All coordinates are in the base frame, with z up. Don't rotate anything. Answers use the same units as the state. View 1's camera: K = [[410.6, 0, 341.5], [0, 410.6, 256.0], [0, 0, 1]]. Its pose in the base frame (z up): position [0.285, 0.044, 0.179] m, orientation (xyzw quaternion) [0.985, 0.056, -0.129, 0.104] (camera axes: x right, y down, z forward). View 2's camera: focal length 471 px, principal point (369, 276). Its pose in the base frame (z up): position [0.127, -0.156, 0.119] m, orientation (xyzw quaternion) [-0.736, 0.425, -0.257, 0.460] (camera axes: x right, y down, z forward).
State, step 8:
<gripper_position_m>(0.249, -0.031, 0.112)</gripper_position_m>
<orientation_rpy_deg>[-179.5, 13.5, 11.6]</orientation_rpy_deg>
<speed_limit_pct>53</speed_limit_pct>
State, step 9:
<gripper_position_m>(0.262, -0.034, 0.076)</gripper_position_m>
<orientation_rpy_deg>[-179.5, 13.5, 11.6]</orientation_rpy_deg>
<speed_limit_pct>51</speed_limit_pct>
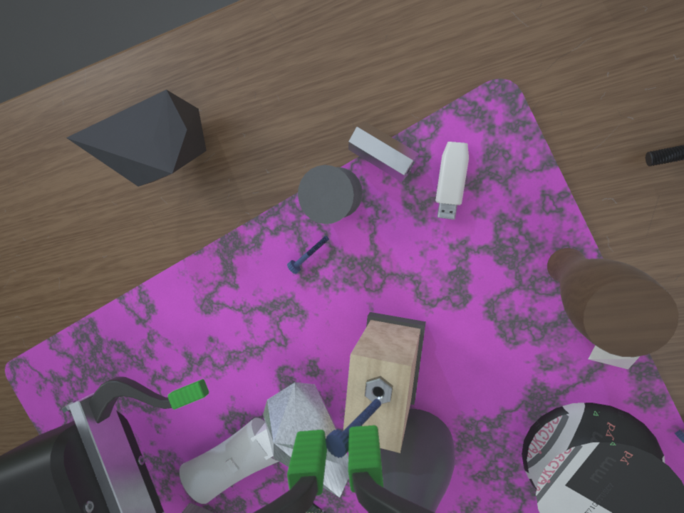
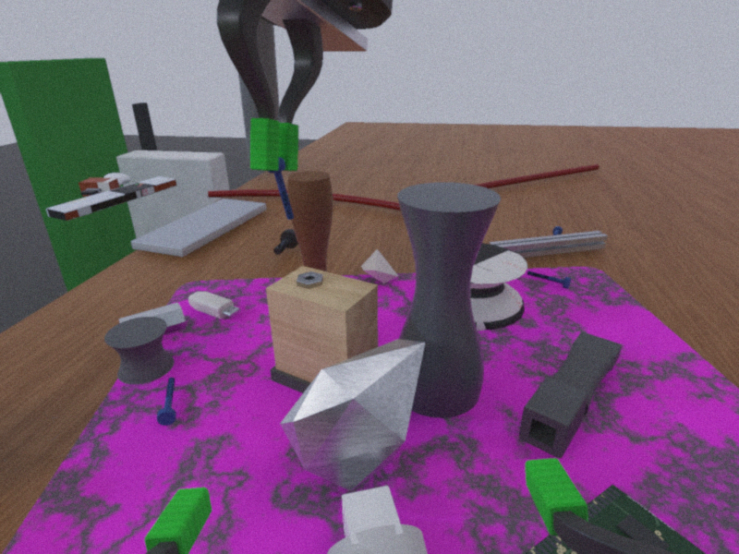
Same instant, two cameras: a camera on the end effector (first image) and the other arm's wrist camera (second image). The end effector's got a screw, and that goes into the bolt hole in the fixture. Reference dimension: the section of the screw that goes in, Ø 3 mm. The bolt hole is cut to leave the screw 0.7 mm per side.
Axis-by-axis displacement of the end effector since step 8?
(0.013, -0.003, -0.036)
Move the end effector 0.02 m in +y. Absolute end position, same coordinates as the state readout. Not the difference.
(0.262, -0.014, 0.076)
